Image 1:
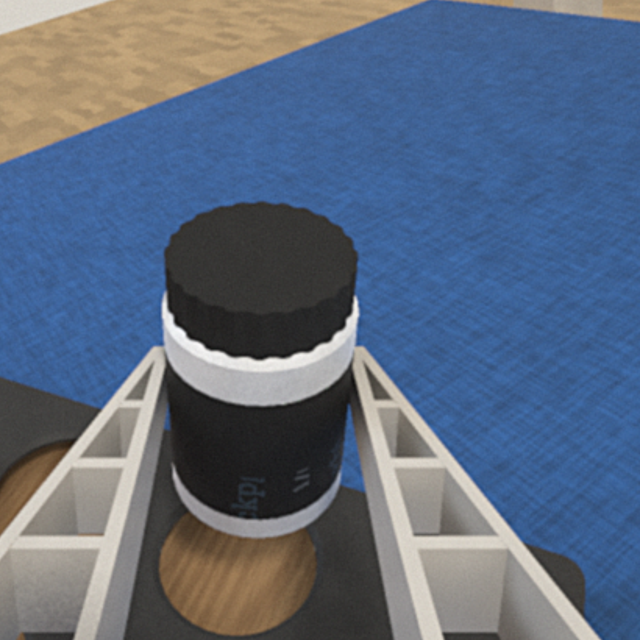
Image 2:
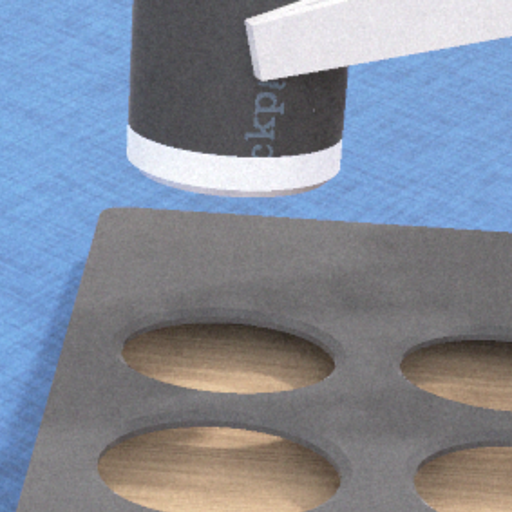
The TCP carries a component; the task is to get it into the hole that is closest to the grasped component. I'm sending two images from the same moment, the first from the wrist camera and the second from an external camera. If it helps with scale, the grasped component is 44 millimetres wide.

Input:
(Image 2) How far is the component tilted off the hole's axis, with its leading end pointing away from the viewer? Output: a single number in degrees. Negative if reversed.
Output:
-0.1

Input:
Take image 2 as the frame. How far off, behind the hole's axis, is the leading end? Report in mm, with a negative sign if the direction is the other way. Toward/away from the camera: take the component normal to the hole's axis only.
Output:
4.8

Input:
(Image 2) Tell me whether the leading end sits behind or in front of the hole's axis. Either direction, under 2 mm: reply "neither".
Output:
behind
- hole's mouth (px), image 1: [238, 554]
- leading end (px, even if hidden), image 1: [256, 469]
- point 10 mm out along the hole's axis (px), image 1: [238, 533]
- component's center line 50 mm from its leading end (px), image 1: [259, 323]
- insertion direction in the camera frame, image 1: [-0.01, 0.84, 0.54]
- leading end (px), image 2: [233, 168]
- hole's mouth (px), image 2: [229, 348]
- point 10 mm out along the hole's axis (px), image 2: [231, 303]
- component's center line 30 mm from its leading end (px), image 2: [242, 22]
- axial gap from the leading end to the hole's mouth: 37.7 mm
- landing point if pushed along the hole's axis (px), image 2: [222, 339]
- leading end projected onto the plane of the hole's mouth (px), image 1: [255, 556]

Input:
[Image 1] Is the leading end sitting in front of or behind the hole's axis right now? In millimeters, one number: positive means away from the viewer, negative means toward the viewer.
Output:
-0.3
